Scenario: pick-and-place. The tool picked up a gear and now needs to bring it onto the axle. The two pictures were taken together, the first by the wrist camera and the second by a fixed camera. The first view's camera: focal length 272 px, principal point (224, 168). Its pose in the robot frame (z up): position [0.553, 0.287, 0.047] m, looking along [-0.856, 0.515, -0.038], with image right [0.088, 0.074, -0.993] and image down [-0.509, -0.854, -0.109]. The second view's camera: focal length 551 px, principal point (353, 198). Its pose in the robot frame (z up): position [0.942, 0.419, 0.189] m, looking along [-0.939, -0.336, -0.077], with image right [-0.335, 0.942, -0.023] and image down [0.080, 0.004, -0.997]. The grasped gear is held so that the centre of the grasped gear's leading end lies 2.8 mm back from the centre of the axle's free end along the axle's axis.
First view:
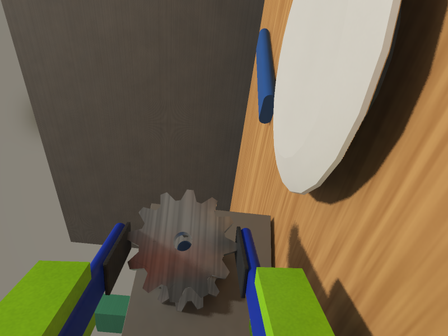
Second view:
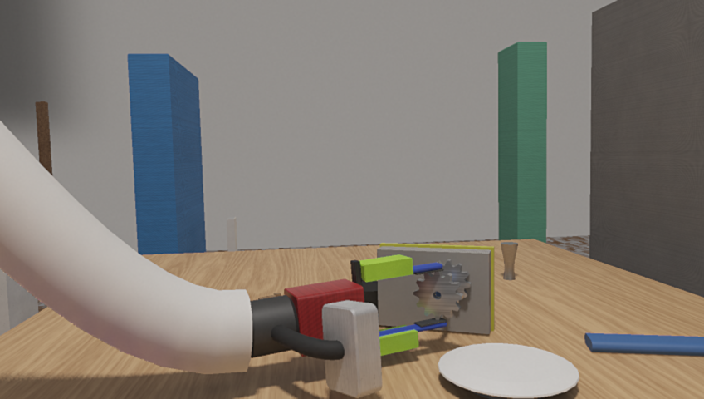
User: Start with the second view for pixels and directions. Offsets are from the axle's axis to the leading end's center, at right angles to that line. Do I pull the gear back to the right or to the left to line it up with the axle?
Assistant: left
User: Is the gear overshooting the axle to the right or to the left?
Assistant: right
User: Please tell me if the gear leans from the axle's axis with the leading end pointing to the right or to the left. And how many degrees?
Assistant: right, 6.4°
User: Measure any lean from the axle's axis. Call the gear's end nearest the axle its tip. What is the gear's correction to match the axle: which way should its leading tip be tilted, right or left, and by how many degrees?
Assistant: Left, 6.4 degrees
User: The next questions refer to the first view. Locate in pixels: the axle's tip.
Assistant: (184, 247)
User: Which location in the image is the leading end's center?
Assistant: (183, 243)
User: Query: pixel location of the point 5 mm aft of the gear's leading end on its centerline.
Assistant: (183, 242)
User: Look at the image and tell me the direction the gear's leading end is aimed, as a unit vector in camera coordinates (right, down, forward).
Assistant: [-0.08, 0.41, 0.91]
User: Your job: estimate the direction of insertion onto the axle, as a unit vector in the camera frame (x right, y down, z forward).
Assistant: [-0.09, 0.51, 0.86]
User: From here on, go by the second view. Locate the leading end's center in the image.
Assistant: (439, 293)
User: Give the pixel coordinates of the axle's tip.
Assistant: (438, 293)
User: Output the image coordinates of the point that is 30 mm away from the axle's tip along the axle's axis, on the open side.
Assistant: (432, 301)
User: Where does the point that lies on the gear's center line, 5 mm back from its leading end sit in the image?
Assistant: (437, 295)
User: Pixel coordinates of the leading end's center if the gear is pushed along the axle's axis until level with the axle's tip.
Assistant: (439, 293)
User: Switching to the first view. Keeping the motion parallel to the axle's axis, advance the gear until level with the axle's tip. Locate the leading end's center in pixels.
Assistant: (183, 245)
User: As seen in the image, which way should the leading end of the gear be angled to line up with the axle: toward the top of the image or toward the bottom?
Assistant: bottom
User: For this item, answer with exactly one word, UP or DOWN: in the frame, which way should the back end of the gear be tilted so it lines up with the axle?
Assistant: UP
